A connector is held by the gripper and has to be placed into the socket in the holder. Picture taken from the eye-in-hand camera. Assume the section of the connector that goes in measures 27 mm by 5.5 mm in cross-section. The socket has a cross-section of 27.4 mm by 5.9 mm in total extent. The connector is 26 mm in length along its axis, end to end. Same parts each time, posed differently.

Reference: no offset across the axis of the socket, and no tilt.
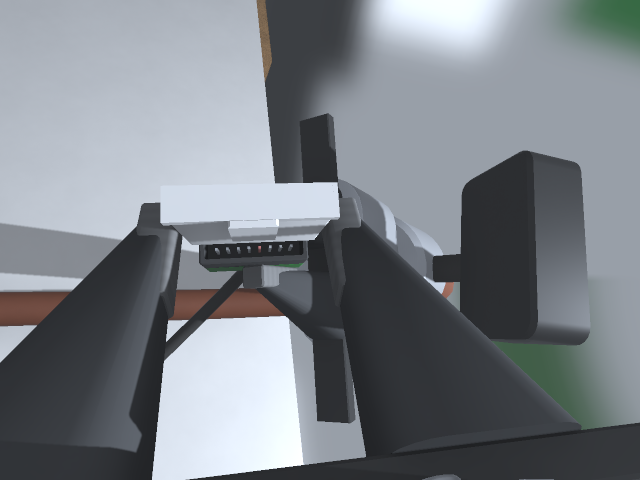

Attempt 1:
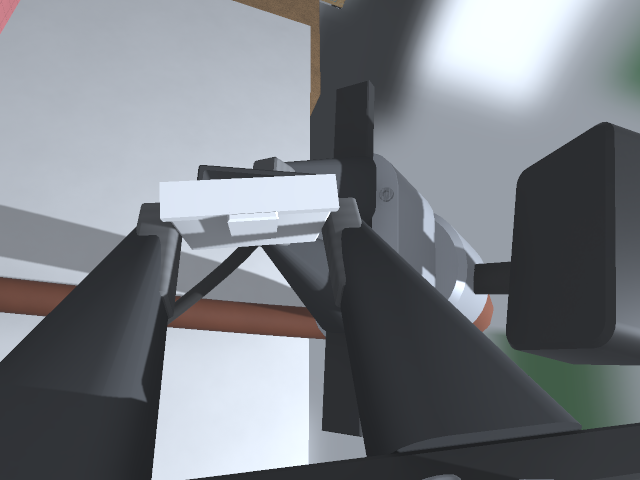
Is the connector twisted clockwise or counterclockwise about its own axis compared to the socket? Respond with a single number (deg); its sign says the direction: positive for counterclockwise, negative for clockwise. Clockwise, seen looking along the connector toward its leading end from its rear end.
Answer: 8.6
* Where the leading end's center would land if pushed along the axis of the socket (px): [254, 234]
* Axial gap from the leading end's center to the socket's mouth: 0.7 mm

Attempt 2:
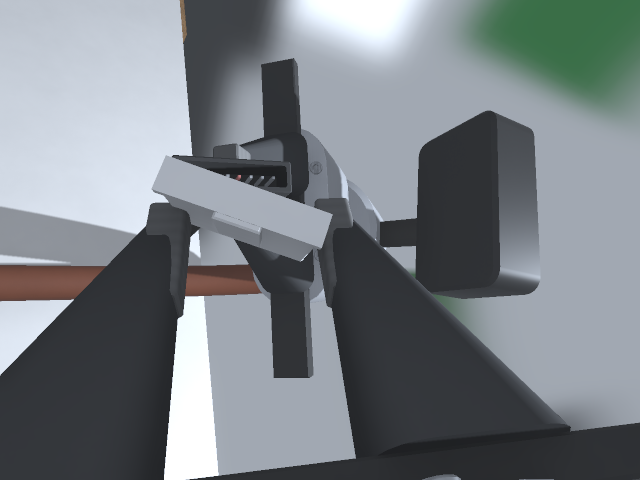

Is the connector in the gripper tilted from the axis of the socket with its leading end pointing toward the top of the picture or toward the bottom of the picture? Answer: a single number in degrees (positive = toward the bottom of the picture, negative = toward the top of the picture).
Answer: 1.2

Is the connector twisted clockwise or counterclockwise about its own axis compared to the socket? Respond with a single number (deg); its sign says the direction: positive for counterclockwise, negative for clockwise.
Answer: -21.8
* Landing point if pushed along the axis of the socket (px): [237, 238]
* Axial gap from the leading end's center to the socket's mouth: 12.6 mm

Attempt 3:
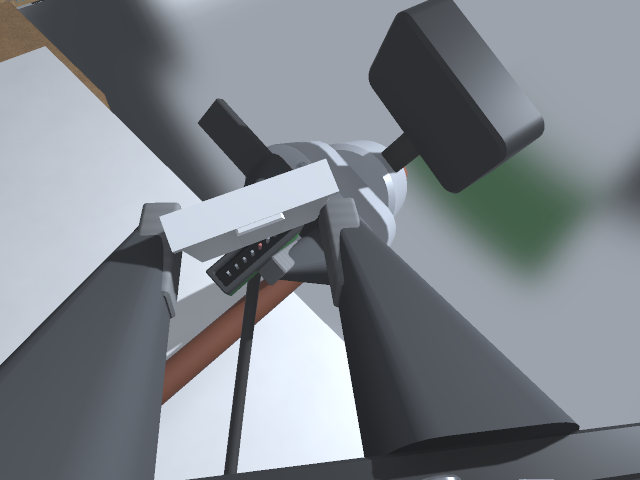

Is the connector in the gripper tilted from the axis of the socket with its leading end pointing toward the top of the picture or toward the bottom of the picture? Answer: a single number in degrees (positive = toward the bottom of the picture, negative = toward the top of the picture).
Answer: -1.1

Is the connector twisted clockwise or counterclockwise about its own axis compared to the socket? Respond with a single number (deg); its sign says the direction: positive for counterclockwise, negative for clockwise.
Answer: -20.7
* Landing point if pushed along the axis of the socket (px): [256, 246]

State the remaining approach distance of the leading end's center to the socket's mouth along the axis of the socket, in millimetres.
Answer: Can't tell exactly from nearly end-on: roughly 19 to 32 mm. A look from the side would settle it.

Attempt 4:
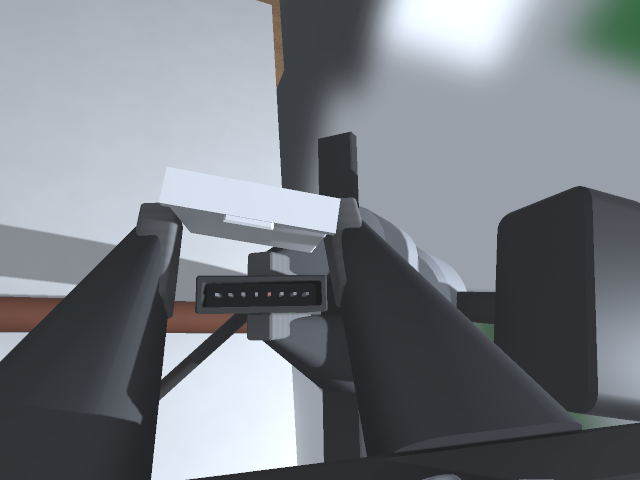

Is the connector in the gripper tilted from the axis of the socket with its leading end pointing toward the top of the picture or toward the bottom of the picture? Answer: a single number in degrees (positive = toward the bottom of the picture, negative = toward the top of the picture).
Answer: 0.0

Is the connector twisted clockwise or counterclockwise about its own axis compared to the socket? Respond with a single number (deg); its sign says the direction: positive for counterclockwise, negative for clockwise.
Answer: -9.4
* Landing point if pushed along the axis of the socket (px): [253, 236]

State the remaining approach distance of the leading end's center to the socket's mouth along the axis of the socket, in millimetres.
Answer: Can't tell exactly from nearly end-on: roughly 0 to 10 mm. A look from the side would settle it.
